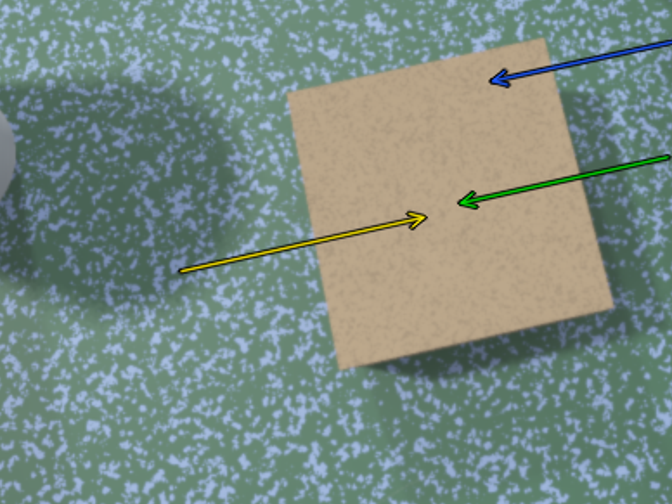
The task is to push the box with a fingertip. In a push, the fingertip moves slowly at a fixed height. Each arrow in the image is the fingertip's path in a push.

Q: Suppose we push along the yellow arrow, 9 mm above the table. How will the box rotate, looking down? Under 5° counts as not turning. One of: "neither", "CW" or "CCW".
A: neither
